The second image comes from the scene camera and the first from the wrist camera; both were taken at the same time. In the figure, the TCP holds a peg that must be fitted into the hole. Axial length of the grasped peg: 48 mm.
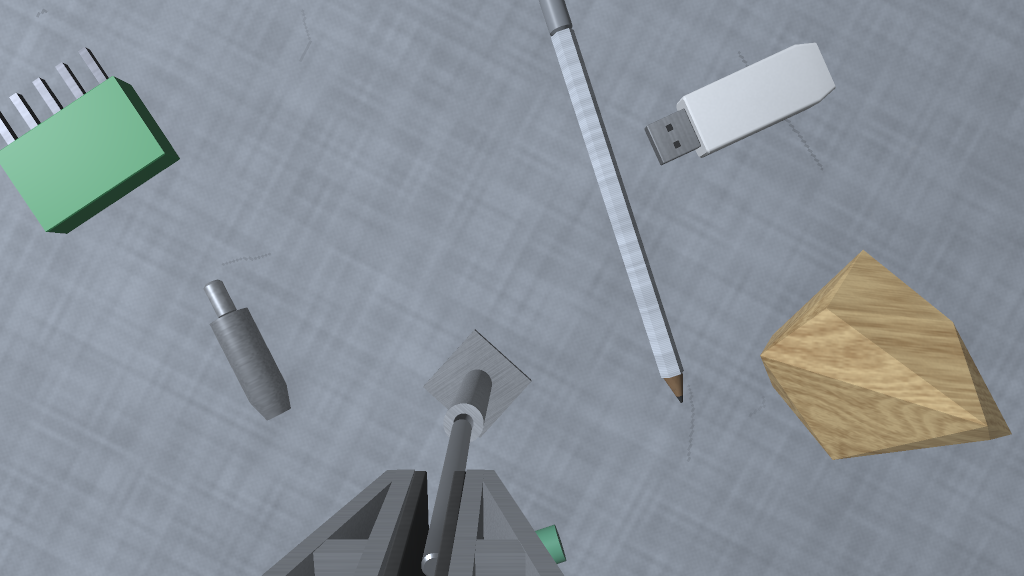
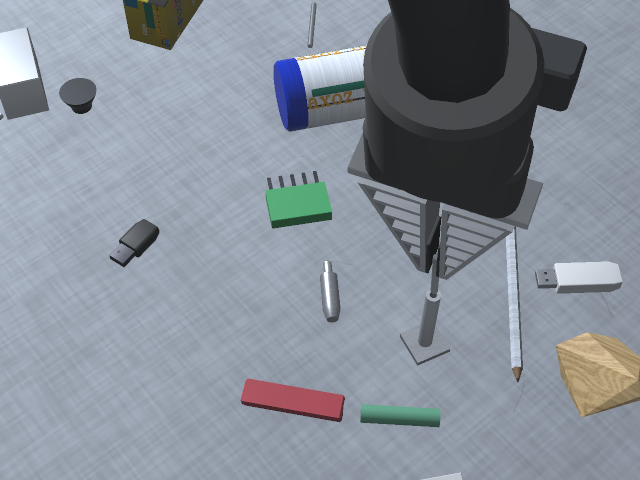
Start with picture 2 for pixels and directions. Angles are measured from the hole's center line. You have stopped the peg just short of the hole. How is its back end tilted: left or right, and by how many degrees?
Left, 2°
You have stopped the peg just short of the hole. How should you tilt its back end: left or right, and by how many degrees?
Right, 2°
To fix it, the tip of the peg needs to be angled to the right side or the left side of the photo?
It needs to be angled to the left side.
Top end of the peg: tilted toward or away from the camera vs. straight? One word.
toward
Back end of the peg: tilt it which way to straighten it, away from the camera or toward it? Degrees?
Away from the camera, 11°
